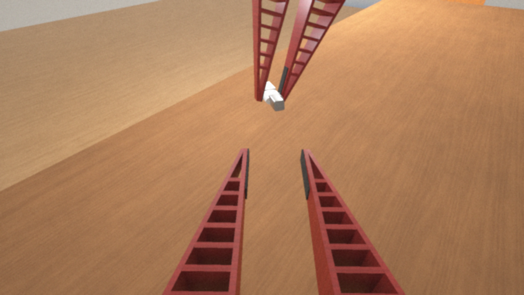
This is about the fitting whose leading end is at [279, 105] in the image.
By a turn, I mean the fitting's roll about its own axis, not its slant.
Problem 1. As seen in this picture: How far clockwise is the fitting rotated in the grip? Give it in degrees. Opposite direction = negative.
-20
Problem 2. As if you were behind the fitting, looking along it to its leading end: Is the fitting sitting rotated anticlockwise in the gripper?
no
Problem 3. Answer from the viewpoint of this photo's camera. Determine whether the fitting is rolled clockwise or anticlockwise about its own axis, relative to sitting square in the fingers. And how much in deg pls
20° anticlockwise
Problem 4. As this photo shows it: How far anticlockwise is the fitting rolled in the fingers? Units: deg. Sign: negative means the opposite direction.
20
